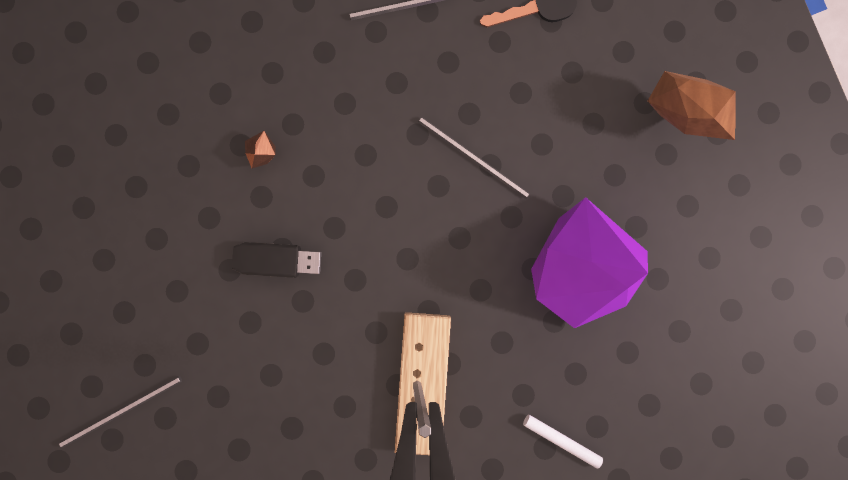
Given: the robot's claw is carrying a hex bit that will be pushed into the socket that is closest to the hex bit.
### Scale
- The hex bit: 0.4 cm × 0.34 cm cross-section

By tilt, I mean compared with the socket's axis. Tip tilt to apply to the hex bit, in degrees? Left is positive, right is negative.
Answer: -2°
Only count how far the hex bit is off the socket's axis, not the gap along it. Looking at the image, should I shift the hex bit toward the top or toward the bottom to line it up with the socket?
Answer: Shift it toward the top of the image.
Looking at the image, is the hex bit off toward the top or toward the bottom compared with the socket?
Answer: It's off toward the bottom of the image.
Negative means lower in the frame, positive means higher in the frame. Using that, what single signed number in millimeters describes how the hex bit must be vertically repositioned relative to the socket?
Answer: +4.4 mm
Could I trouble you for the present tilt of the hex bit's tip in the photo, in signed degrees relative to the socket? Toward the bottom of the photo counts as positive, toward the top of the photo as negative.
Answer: +4°
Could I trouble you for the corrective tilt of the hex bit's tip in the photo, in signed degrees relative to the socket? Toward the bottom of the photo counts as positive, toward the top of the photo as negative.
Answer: -4°
